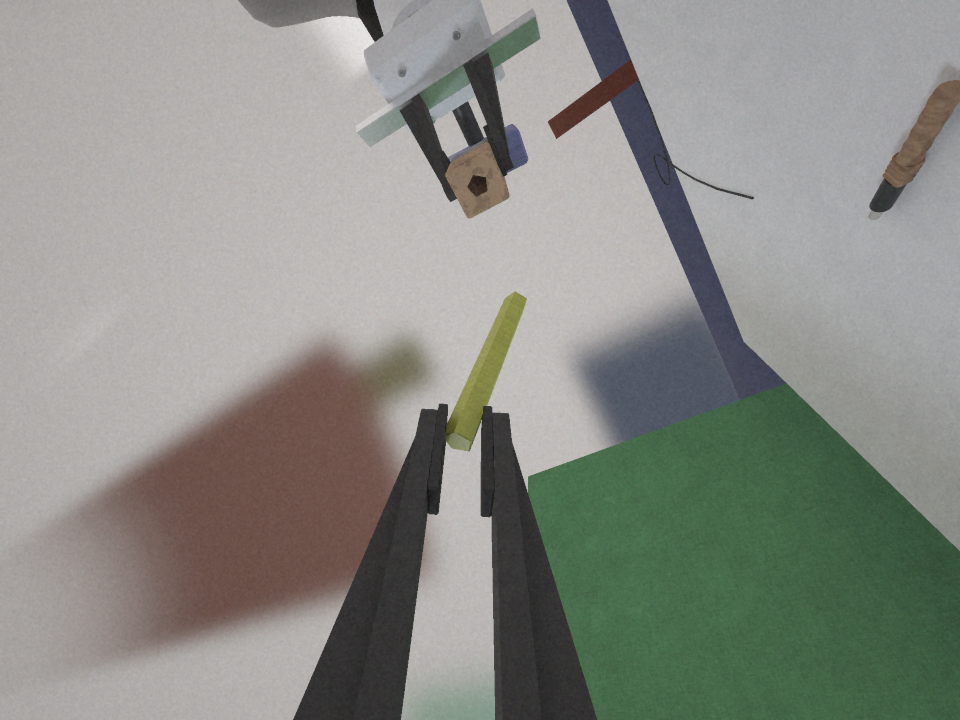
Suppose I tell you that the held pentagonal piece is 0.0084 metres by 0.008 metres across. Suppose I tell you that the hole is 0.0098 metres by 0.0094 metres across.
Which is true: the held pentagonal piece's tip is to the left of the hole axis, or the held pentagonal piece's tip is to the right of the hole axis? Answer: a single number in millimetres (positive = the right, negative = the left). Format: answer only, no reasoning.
15.1
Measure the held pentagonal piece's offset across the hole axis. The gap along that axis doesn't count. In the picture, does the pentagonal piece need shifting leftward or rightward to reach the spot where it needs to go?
It needs shifting leftward.
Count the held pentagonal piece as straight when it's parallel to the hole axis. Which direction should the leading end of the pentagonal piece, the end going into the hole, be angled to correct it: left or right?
left
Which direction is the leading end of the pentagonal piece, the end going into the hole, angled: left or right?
right
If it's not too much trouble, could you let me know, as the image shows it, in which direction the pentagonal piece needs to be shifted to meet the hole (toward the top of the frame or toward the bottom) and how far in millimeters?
Toward the top of the frame, 27.6 mm
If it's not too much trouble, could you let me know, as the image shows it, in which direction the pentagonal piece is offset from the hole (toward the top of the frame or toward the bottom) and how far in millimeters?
Toward the bottom of the frame, 27.6 mm
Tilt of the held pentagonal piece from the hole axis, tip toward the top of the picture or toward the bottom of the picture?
Up
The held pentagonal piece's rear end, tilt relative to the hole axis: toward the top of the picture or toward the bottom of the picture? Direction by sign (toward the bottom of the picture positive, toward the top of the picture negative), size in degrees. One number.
8
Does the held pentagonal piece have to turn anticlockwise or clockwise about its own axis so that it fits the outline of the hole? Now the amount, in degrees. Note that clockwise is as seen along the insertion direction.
Anticlockwise, 19°
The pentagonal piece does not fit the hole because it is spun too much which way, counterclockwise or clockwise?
clockwise
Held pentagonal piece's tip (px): (516, 300)
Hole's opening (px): (477, 185)
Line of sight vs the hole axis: 10°
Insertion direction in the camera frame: [0.01, -0.57, 0.82]
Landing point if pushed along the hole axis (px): (507, 243)
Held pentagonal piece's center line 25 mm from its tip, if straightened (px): (522, 336)
